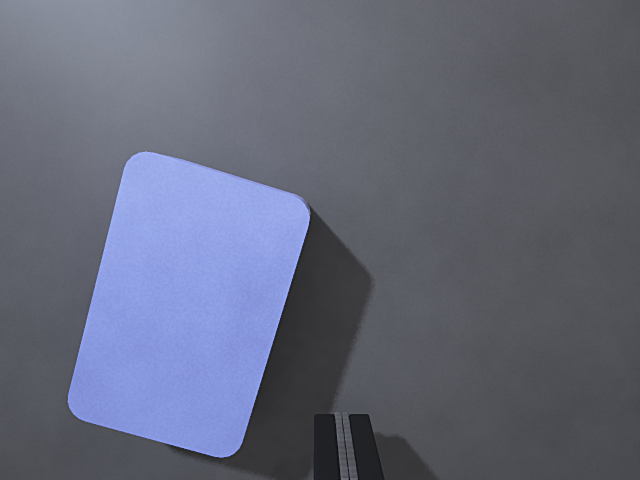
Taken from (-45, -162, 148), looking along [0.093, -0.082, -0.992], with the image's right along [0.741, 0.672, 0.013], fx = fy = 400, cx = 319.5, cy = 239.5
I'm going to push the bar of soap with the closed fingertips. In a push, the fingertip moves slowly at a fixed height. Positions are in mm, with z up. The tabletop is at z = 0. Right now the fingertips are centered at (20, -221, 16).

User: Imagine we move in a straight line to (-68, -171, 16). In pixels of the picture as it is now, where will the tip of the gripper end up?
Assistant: (244, 161)

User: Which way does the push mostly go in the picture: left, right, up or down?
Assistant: up

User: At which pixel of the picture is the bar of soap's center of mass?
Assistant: (197, 300)

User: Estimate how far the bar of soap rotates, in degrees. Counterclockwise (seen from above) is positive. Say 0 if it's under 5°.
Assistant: 28

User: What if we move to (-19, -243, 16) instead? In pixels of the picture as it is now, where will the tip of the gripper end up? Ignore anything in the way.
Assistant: (214, 412)
